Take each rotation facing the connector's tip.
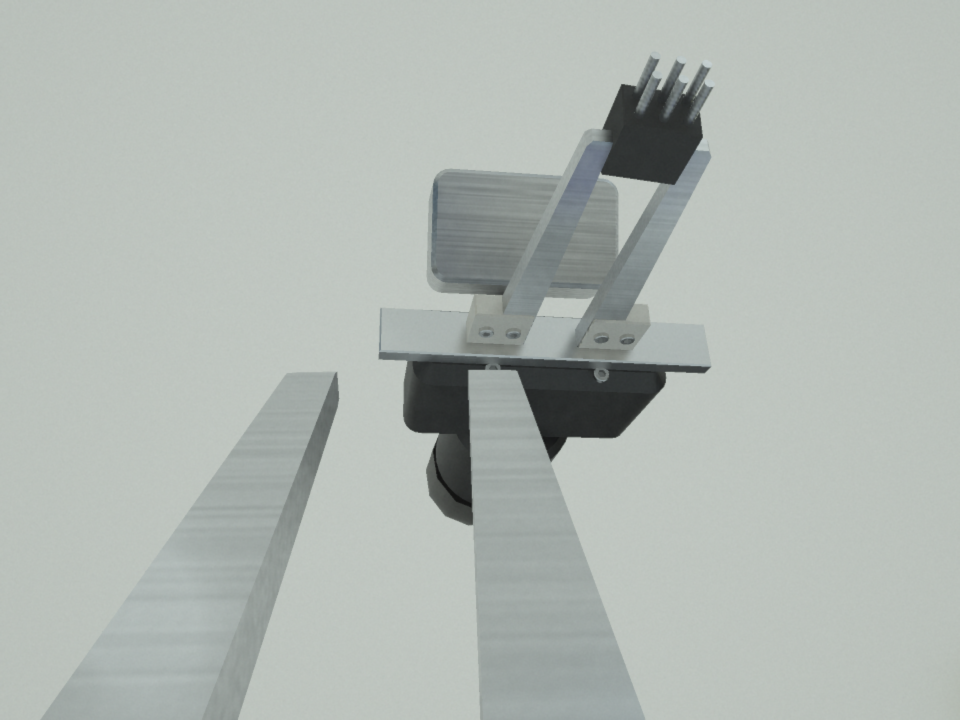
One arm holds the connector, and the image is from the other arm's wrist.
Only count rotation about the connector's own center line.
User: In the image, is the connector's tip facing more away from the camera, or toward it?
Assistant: Toward

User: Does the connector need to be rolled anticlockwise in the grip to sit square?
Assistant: Yes
